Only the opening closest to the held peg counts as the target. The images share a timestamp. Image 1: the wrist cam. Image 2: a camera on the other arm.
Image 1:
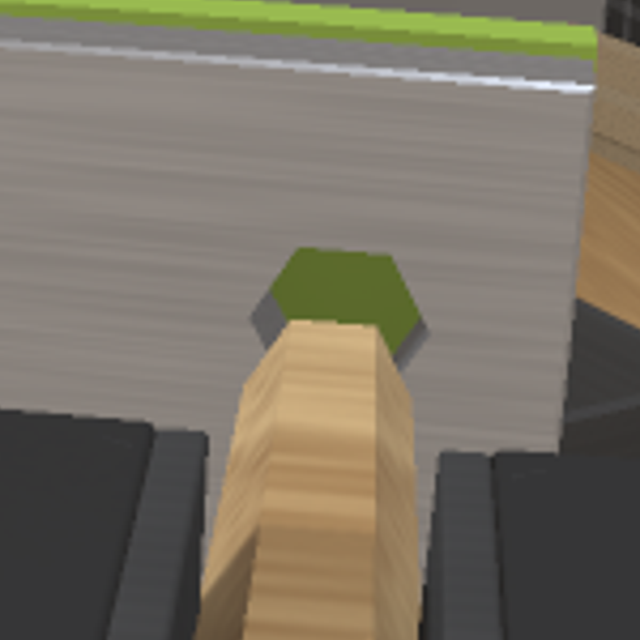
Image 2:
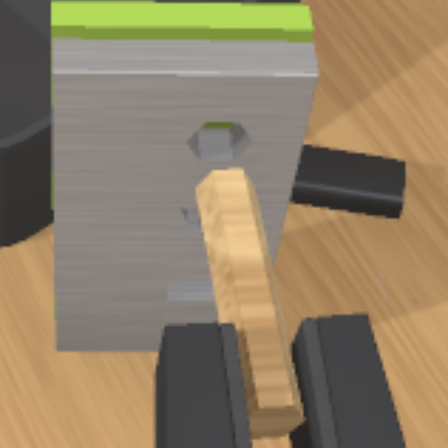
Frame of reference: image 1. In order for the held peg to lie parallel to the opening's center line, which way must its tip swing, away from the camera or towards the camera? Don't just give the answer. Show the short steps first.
If it were straight, the held peg would be seen about 23° from end-on
It's seen about 18° from end-on
Its tail end leans 23 - 18 = 5° towards the camera, so its tip points away from the camera
Answer: Towards
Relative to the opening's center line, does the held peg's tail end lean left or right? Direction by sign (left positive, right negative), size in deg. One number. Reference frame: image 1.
-3
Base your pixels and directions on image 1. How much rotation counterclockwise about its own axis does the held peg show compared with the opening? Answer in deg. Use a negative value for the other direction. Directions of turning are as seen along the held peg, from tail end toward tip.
-1
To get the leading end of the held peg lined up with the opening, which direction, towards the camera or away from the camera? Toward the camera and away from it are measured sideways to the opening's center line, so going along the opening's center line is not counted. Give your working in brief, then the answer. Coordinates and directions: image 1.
Image 1: tip at [327, 392], opening at [339, 325]
Image 2: tip at [224, 187], opening at [219, 142]
Let g be the gap along the axis, d the offset away from image 1's camera, and s the offset to the right in image 1
s ≈ 0.4 mm
In image 1 it looks 4.2 mm out along the axis: 0.36 g + 0.93 d = 4.2
In image 2 it looks 7.9 mm out along the axis: 0.76 g + 0.61 d + 0.23 s = 7.9
Solving: g = 9.6 mm, d = 0.8 mm
Answer: Towards
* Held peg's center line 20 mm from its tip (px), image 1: [318, 512]
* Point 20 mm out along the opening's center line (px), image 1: [304, 447]
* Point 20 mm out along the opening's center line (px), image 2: [228, 232]
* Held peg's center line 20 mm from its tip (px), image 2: [243, 278]
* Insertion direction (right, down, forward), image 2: [0.04, -0.78, 0.62]
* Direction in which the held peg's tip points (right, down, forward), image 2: [-0.04, -0.73, 0.68]
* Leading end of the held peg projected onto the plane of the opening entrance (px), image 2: [220, 145]
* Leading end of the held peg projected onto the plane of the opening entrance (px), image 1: [343, 337]
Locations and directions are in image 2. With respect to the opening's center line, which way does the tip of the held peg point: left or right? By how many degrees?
5 degrees left
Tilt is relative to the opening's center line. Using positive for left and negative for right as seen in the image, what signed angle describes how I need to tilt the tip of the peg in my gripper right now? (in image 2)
-5°
